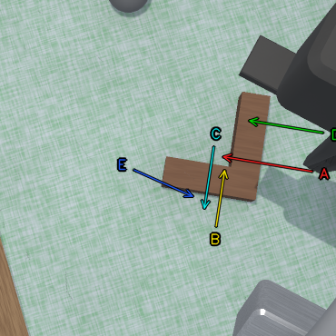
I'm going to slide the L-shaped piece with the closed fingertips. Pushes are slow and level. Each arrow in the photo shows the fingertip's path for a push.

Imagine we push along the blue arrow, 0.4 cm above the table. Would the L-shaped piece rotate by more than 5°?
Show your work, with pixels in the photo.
The push goes from (134, 169) to (192, 196).
In the photo, it goes mostly right.
The center of mass is at (227, 158).
The push's line passes below the center of mass.
Pushing right, below the center of mass, turns it counterclockwise.
Answer: Yes
